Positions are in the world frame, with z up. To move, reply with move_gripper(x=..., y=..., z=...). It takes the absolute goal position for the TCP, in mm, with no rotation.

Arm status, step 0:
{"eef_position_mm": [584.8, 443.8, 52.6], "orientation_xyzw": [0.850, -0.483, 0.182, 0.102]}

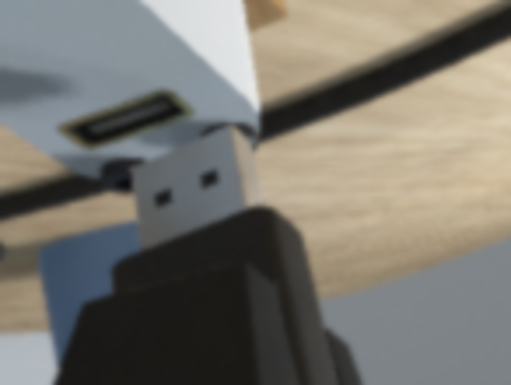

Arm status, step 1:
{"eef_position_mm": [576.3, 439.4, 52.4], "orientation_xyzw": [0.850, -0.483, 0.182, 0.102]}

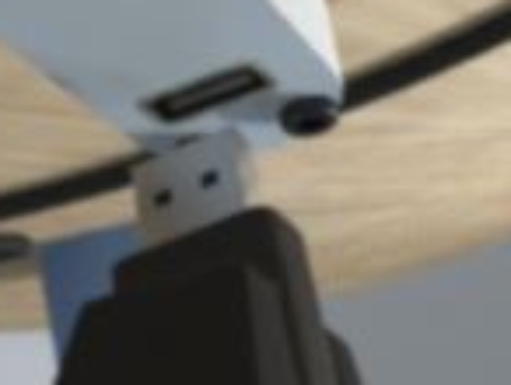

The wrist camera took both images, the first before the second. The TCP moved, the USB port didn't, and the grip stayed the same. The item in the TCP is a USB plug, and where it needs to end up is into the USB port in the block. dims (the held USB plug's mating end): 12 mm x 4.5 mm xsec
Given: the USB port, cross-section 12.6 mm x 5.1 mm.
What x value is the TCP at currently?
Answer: 576.3

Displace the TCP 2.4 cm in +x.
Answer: move_gripper(x=600.3, y=439.4, z=52.4)
